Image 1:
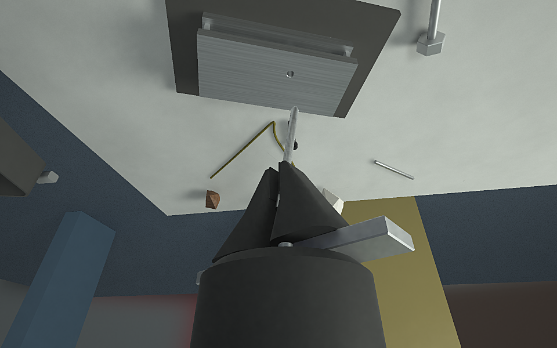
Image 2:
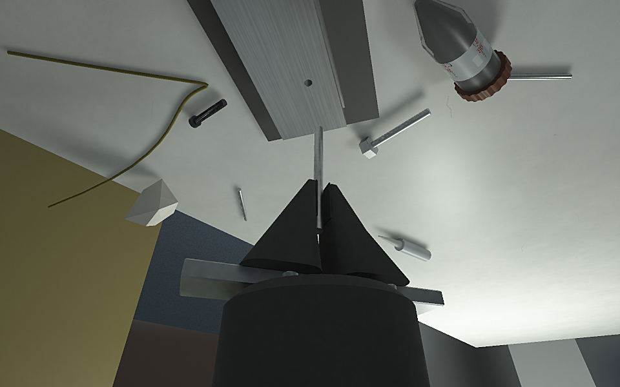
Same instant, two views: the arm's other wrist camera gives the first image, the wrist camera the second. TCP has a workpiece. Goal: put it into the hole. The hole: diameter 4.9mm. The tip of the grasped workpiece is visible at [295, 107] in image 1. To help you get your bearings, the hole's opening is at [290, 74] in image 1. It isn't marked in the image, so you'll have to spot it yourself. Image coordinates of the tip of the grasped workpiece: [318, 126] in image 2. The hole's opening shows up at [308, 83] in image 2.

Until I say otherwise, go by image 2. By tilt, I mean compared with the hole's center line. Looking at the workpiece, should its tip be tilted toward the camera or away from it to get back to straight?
toward
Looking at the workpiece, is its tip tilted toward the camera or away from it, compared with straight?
away
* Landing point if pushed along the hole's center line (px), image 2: [317, 81]
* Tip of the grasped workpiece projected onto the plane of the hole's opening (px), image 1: [293, 66]
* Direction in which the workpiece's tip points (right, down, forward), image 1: [0.13, -0.80, 0.59]
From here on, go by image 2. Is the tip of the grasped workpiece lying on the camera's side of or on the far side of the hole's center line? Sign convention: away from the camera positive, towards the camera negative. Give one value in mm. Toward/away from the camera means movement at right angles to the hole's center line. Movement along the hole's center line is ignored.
-1
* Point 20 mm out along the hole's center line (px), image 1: [291, 92]
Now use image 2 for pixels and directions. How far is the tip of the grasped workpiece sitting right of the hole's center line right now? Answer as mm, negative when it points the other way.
6
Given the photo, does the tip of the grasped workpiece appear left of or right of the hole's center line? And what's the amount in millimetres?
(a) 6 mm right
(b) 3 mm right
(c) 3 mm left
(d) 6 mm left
a
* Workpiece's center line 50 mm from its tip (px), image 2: [318, 193]
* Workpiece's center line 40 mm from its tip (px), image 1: [287, 157]
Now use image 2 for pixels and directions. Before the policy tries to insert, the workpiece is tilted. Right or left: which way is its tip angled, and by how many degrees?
Right, 2 degrees
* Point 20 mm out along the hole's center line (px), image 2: [308, 104]
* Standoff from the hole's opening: 40 mm
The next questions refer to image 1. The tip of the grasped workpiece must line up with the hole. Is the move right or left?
Left
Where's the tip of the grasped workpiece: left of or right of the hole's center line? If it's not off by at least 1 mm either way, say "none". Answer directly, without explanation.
Right
